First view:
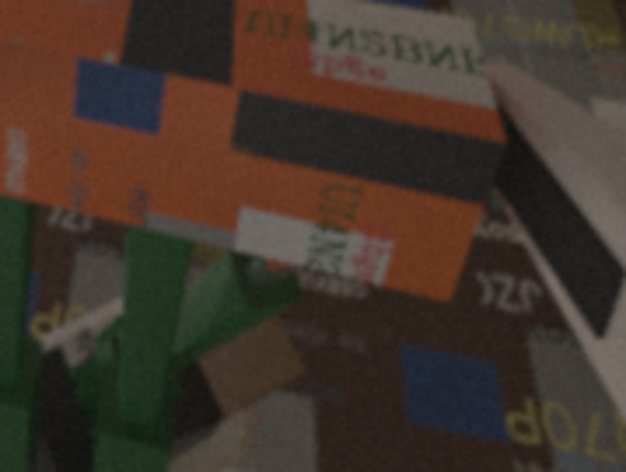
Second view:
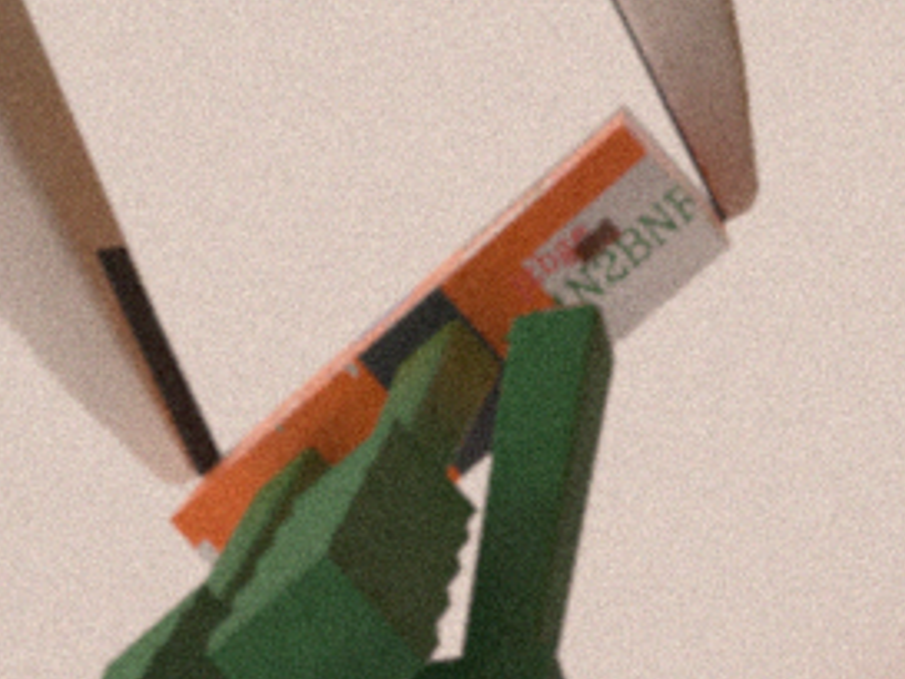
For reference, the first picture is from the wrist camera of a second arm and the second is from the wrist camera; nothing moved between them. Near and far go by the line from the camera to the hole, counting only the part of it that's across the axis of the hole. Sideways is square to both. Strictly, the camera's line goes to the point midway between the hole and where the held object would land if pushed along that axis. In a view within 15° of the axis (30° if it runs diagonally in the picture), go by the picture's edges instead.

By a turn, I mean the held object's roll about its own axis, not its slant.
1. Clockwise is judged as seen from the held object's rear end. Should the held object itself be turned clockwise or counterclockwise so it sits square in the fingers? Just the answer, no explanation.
clockwise
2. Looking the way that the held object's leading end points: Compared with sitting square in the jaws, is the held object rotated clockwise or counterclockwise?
counterclockwise
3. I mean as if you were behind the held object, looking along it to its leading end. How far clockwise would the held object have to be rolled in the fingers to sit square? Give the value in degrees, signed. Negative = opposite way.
+12
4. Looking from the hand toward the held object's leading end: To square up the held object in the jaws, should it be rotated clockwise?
yes
